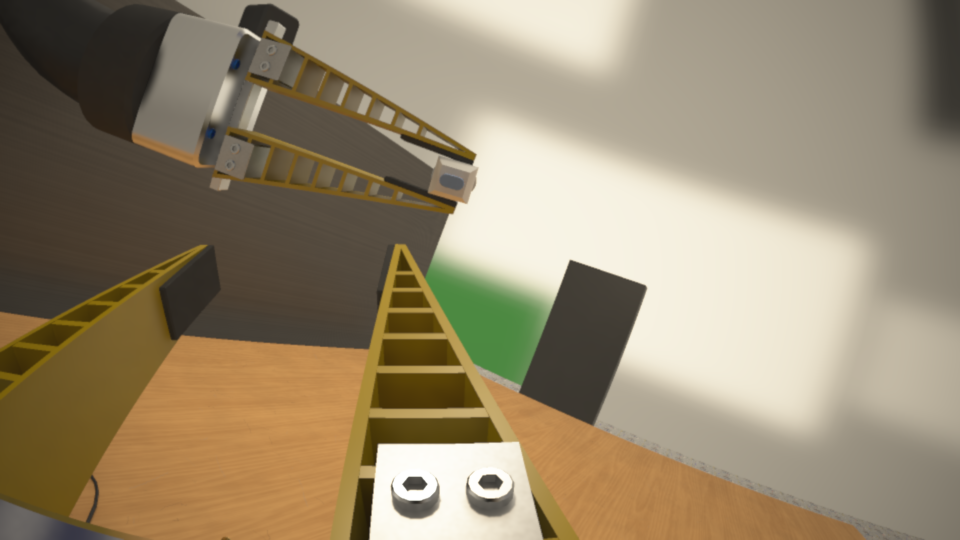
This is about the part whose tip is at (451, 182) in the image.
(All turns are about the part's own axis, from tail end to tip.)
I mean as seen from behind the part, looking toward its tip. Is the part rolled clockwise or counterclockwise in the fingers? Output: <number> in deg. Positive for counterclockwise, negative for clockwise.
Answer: -4
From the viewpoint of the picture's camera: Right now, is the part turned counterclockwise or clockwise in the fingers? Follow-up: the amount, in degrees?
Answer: Counterclockwise, 4°
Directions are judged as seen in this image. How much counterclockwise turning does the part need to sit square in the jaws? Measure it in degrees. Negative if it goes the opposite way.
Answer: -4
